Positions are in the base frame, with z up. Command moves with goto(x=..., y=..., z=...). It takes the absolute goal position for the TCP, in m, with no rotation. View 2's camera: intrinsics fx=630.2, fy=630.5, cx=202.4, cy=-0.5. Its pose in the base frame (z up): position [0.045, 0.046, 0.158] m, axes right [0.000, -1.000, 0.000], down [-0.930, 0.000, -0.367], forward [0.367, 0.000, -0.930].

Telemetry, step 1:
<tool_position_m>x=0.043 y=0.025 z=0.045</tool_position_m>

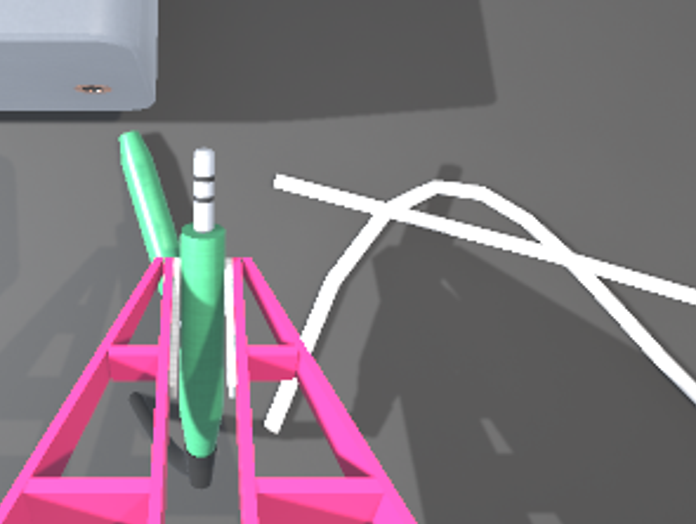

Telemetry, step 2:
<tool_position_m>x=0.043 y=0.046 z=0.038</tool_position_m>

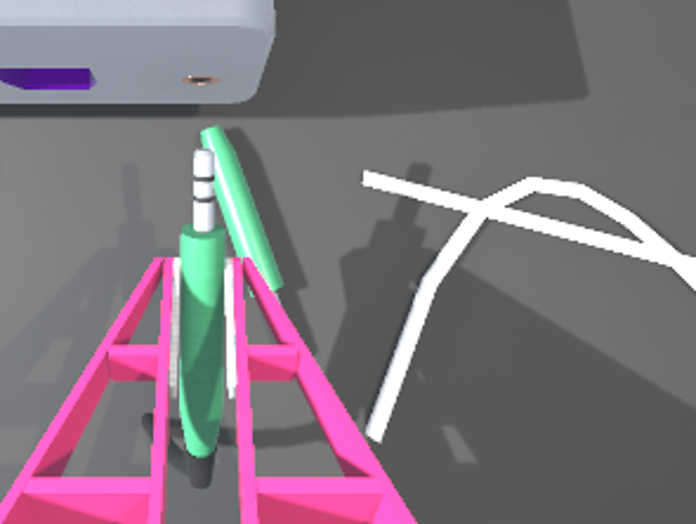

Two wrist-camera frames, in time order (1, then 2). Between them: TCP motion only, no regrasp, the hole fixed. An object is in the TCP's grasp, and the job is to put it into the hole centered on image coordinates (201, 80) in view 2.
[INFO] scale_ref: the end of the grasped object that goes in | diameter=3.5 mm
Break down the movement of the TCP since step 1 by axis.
x=0.000 y=0.021 z=-0.007
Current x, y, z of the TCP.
x=0.043 y=0.046 z=0.038
